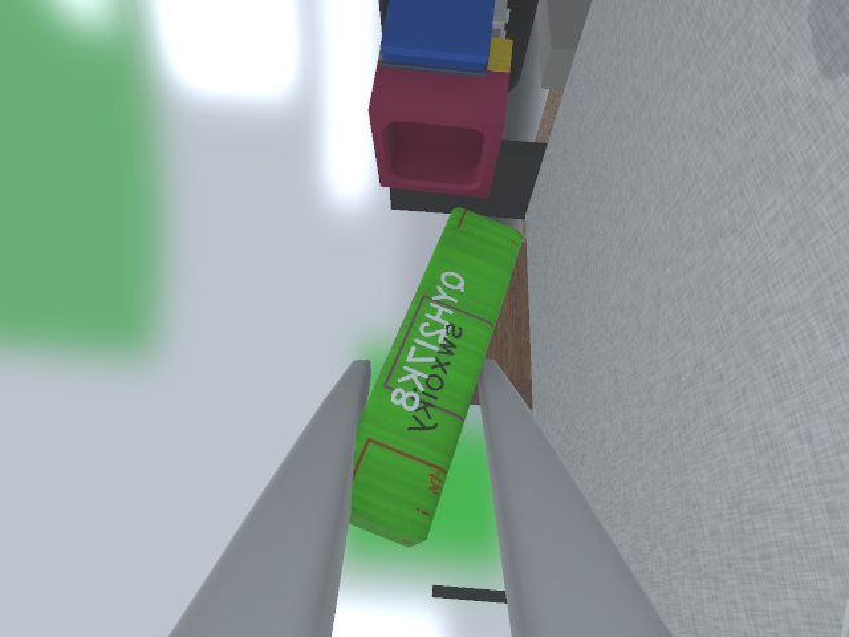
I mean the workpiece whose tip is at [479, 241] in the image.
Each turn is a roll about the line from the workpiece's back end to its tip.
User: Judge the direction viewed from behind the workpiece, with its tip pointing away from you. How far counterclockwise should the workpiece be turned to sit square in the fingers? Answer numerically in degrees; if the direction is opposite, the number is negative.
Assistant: +12
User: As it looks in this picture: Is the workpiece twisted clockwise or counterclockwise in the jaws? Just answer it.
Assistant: clockwise
